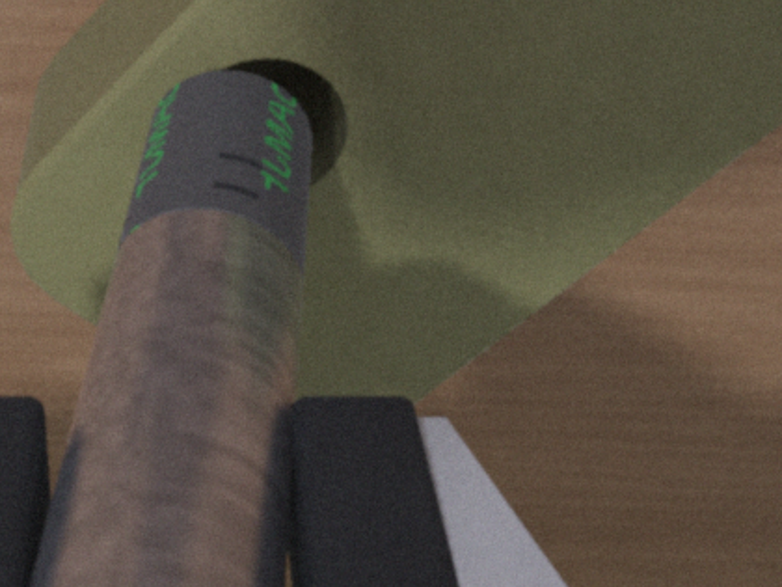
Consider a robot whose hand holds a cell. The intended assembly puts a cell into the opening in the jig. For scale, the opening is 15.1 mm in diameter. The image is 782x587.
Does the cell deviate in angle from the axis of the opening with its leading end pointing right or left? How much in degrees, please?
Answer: 8° right

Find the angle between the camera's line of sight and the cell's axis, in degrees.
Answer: 36

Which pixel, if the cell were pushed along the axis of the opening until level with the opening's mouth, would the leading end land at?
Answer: (229, 123)

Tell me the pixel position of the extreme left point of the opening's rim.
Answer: (181, 141)

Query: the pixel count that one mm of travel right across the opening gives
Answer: 11.1

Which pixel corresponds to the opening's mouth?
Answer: (264, 131)

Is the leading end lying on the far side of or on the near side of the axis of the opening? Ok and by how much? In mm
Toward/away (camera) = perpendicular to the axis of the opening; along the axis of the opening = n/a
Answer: 1.3 mm to the near side

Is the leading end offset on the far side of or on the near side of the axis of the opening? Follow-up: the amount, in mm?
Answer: 1.3 mm to the near side

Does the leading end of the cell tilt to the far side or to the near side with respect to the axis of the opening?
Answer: Near side

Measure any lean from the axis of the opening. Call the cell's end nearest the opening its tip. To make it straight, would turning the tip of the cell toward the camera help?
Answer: No

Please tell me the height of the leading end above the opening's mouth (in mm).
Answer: 2.2

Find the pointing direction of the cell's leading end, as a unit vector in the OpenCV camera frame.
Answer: [0.14, -0.55, 0.83]

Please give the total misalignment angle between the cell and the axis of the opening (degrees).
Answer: 9
